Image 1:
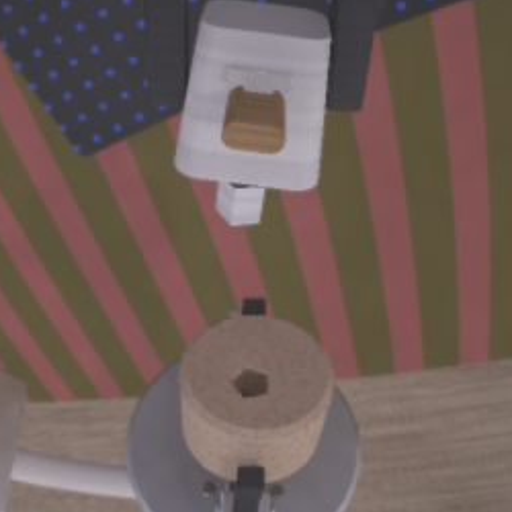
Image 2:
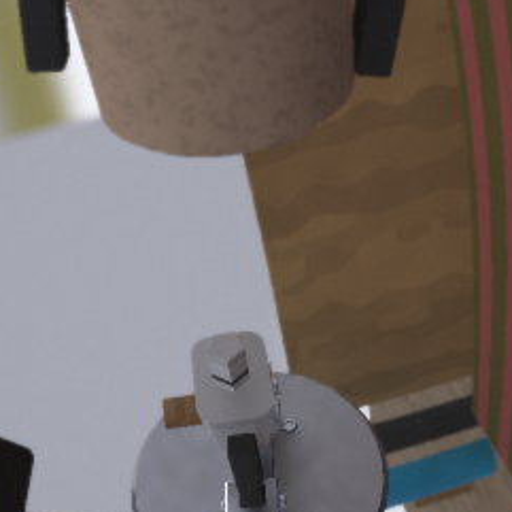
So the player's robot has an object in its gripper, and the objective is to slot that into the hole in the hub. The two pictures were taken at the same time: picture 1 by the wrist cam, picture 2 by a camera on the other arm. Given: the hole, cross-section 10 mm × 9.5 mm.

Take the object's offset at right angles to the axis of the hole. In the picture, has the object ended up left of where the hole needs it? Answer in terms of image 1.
Yes

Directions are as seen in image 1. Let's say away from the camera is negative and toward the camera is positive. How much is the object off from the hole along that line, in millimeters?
+4 mm

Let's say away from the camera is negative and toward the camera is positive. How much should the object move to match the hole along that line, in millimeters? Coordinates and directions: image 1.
-4 mm

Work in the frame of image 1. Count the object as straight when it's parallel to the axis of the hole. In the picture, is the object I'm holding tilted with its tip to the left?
Yes

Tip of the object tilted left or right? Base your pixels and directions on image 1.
Left

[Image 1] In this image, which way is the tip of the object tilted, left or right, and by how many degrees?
Left, 4 degrees
